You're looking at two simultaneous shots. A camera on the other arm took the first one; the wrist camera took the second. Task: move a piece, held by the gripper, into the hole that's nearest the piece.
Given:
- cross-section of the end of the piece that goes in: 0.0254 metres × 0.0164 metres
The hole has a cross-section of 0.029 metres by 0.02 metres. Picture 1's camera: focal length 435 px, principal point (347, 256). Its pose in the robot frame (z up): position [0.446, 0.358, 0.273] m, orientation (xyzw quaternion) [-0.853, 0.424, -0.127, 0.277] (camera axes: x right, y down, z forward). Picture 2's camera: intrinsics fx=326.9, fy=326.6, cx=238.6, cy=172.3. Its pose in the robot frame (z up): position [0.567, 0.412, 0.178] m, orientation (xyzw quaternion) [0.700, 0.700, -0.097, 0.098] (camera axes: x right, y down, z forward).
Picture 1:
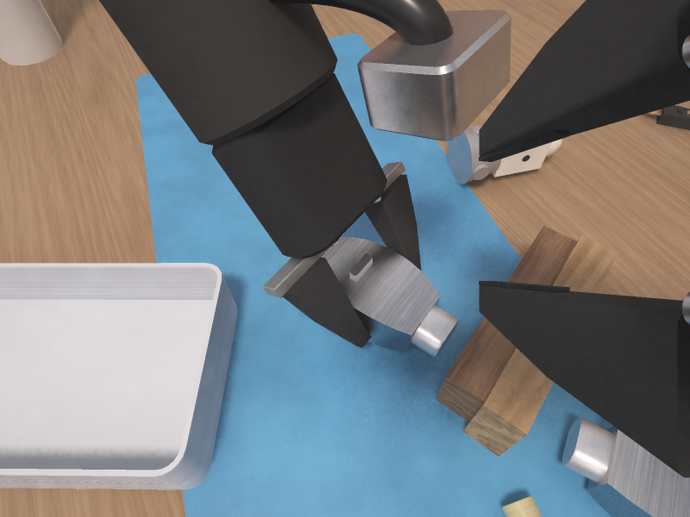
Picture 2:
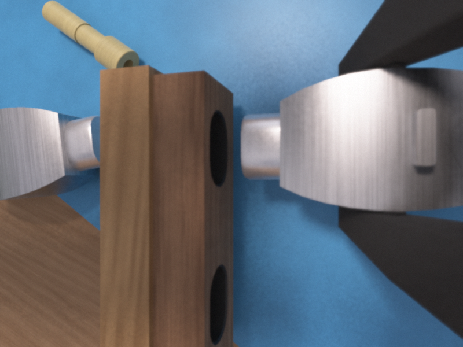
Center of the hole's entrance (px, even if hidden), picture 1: (466, 347)
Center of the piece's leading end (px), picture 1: (447, 338)
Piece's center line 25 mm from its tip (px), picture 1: (408, 314)
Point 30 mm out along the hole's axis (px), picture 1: (418, 317)
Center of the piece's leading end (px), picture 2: (246, 147)
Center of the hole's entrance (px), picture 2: (219, 148)
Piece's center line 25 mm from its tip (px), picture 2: (311, 145)
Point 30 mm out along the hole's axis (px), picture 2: (295, 147)
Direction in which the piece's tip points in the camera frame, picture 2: [-0.96, 0.00, 0.27]
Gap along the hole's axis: 11 mm
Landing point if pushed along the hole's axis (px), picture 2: (220, 147)
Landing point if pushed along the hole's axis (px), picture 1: (465, 349)

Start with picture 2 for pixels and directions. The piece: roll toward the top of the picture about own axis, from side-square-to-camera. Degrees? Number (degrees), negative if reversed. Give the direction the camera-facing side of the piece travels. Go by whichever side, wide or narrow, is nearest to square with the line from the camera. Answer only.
5

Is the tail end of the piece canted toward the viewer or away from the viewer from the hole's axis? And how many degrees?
0°

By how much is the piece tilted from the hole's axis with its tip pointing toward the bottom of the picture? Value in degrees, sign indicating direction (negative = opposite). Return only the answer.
0

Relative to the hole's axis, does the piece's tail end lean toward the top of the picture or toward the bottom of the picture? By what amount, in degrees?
0°

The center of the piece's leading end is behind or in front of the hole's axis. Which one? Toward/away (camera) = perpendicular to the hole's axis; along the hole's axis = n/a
Behind

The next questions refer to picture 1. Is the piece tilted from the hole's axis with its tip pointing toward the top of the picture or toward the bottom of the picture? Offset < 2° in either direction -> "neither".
neither

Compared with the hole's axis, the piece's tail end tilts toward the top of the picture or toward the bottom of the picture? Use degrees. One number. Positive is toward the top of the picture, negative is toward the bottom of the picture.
0

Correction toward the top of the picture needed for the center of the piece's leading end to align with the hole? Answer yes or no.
Yes
